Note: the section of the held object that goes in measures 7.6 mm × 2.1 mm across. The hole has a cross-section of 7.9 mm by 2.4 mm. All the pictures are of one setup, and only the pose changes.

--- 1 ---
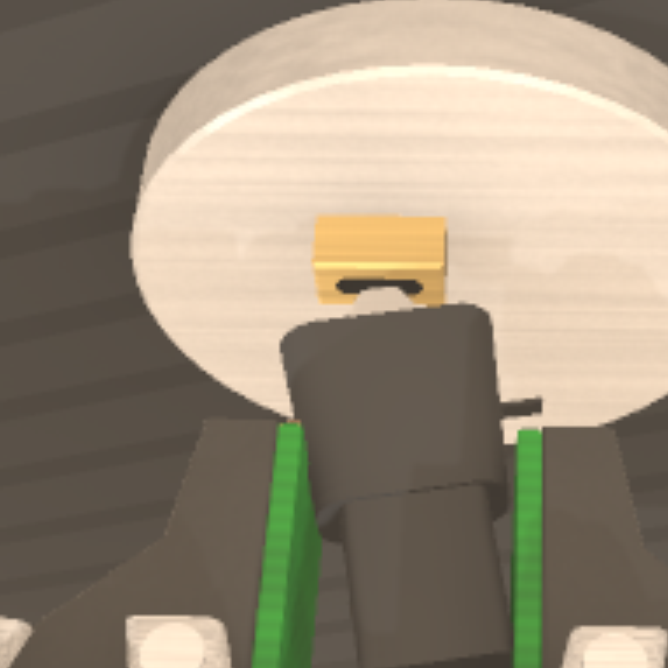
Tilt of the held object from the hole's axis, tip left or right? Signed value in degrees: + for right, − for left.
-10
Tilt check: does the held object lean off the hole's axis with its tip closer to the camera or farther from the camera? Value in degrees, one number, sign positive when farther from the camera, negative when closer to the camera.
1
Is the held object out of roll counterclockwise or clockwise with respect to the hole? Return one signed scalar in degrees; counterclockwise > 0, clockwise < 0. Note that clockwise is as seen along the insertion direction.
-1
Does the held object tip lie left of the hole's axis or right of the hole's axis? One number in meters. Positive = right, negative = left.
0.000

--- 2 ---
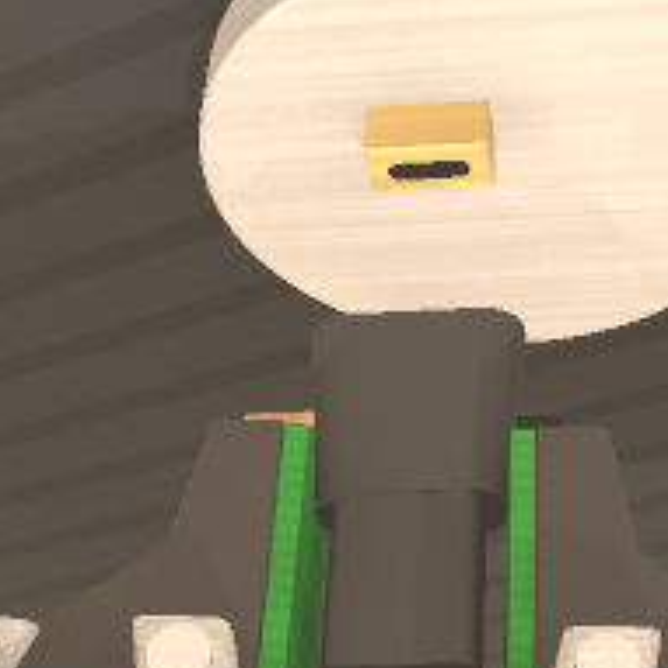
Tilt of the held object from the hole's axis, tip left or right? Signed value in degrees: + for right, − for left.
0
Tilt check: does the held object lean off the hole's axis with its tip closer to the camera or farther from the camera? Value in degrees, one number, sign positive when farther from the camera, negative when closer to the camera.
0
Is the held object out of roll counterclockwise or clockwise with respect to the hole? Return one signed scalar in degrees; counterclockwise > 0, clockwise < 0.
0
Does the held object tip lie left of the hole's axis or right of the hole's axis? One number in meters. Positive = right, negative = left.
0.000

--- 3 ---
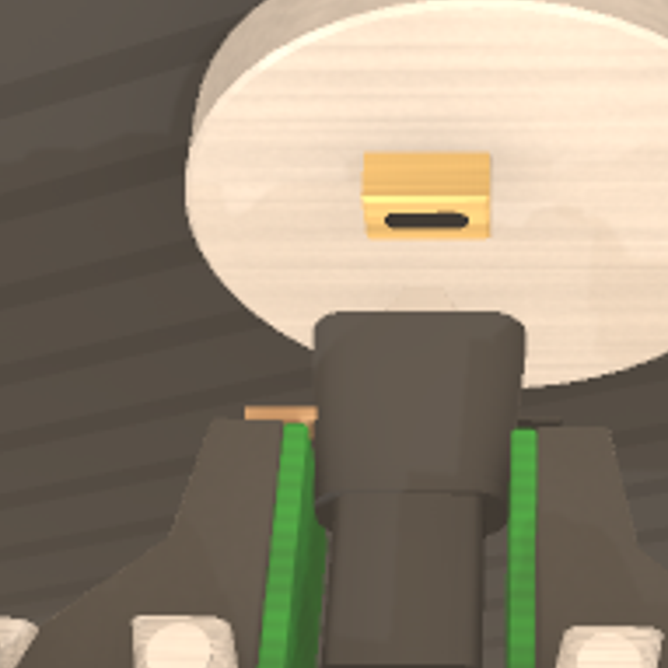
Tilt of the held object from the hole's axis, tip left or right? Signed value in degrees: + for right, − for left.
0
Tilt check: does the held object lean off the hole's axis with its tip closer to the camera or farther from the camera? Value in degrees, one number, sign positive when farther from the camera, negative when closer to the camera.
0
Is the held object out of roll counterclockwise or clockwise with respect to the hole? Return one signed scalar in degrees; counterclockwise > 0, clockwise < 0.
0
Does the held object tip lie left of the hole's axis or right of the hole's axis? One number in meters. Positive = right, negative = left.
0.000

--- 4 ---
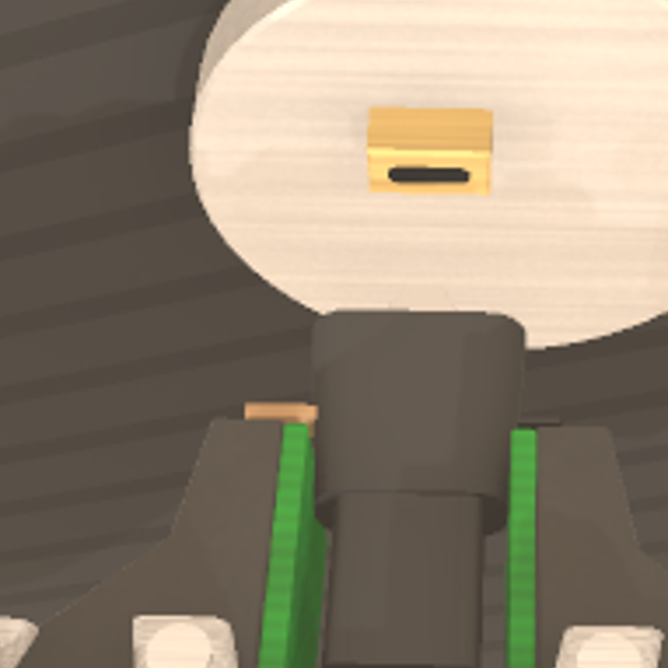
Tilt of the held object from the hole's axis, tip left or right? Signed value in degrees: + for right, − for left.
0
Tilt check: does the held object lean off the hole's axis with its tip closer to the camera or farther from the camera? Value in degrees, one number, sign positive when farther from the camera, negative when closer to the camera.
0
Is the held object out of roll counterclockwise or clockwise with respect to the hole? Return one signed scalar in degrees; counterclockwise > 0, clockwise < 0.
0
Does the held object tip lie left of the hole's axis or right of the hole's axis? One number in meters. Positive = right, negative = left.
0.000

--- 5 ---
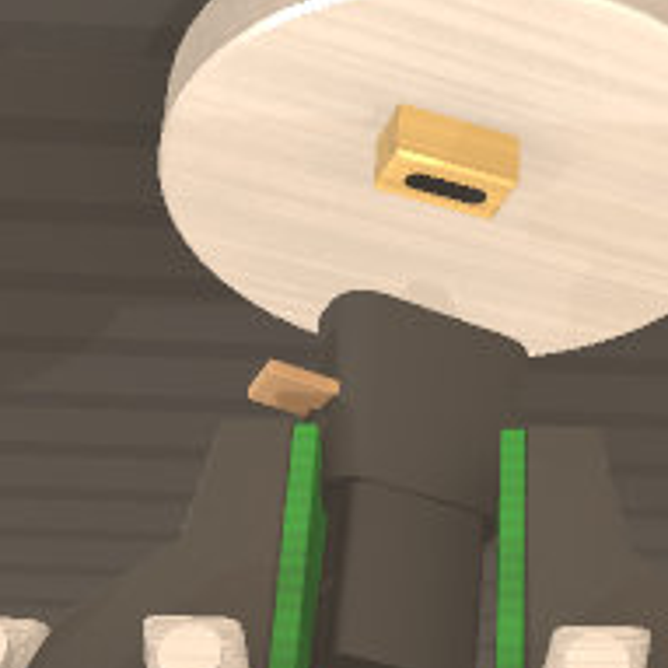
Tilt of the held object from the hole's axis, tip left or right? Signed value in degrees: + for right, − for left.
3
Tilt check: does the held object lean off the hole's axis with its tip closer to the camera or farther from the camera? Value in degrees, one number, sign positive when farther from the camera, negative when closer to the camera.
1
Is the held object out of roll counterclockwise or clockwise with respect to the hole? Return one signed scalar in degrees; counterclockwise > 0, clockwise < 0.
-4
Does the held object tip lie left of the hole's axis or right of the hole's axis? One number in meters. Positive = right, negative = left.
-0.001
